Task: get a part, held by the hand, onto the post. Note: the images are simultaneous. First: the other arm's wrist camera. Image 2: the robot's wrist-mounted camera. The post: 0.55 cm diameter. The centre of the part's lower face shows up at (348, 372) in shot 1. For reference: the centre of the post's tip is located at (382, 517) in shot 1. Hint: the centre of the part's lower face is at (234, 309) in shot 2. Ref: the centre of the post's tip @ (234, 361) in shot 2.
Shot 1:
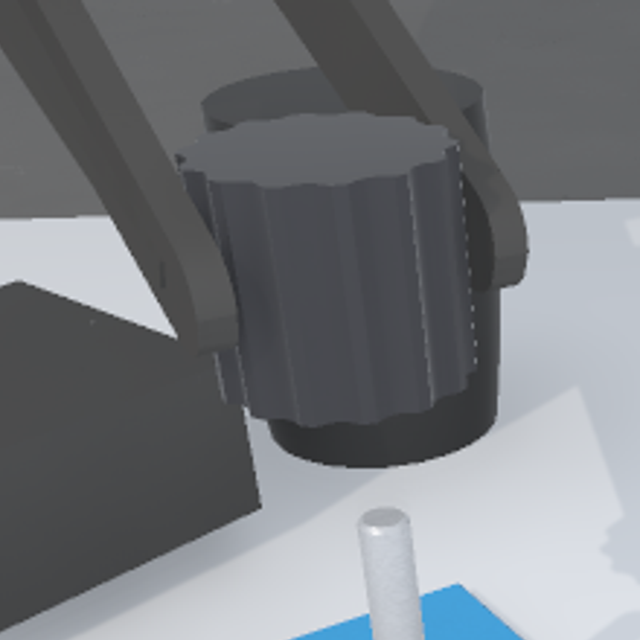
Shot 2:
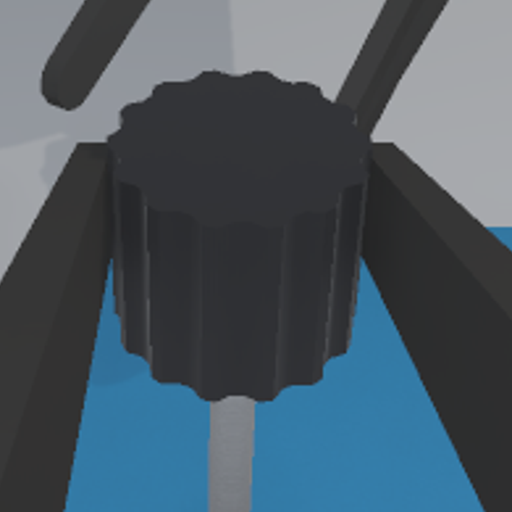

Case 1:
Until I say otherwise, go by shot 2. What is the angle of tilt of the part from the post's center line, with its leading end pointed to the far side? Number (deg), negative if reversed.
0.0
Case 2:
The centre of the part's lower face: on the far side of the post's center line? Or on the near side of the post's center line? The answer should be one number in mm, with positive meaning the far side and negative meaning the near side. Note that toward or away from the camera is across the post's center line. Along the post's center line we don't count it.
-5.5
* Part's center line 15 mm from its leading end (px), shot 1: (328, 224)
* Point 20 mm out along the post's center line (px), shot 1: (358, 332)
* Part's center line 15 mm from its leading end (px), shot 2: (237, 199)
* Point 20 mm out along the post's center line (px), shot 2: (238, 230)
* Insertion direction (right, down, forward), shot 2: [0.00, 0.84, 0.54]
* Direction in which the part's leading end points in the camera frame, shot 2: [0.00, 0.84, 0.54]
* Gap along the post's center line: 13.8 mm
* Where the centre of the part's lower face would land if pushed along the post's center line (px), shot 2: (231, 398)
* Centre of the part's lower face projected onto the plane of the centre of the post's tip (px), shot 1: (365, 495)
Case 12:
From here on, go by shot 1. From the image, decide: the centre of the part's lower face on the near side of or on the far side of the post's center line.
Far side
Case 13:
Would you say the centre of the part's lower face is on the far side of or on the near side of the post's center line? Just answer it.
Far side
